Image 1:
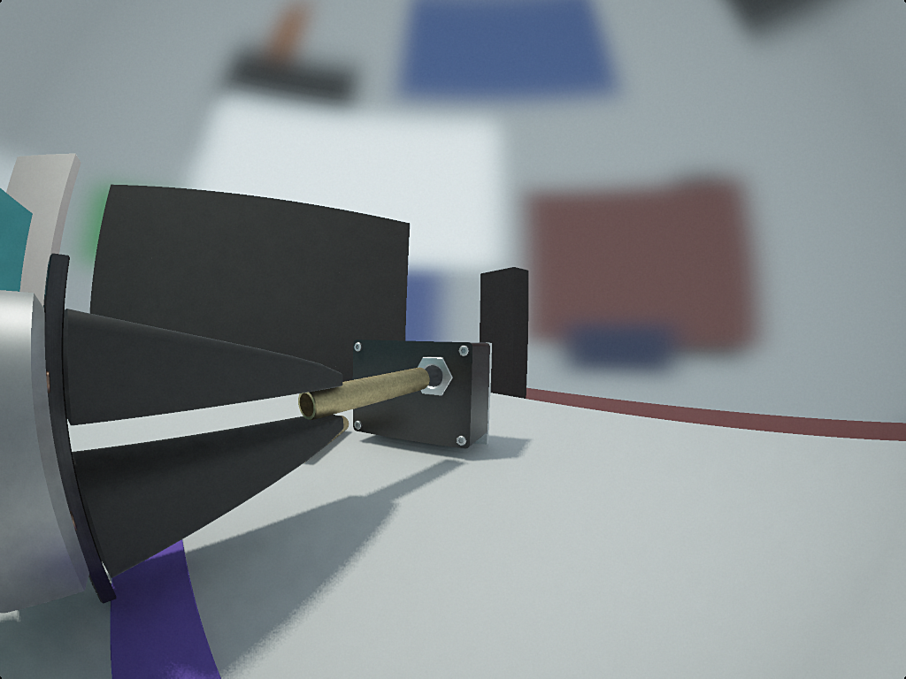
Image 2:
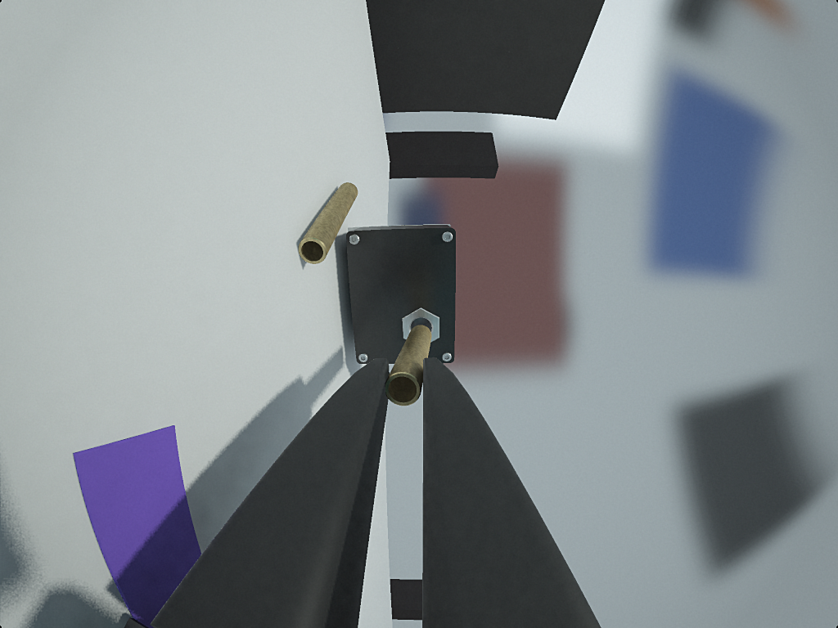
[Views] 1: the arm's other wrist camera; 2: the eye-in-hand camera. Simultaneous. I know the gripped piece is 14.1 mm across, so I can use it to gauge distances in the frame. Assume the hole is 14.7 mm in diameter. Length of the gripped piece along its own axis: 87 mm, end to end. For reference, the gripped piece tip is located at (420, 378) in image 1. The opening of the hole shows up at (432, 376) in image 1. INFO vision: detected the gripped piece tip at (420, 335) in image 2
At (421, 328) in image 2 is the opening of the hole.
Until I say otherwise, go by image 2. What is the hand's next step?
Tilt the gripped piece's back end 4 degrees right and 9 degrees to the far side, pivoting on its leading end. Shift the gripped piece 1.0 mm to the far side. Then slide it straight in.
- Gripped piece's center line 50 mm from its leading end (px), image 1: (364, 391)
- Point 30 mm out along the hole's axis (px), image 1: (410, 380)
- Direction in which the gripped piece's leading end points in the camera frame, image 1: [0.50, -0.05, 0.86]
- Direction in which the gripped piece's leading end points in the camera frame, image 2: [0.08, -0.17, 0.98]
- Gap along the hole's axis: 15.6 mm
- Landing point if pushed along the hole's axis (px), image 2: (420, 327)
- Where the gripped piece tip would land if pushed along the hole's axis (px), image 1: (430, 376)

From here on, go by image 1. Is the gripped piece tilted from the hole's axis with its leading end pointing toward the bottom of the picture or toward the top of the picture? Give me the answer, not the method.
Up

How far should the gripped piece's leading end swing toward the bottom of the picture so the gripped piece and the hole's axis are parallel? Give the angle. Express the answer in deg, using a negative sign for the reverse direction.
2
